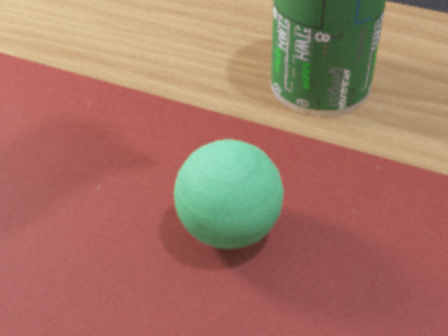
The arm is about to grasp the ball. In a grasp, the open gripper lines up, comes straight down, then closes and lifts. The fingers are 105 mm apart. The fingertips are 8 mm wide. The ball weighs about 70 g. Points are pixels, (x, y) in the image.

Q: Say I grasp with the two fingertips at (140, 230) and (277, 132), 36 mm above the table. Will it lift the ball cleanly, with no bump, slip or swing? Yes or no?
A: Yes
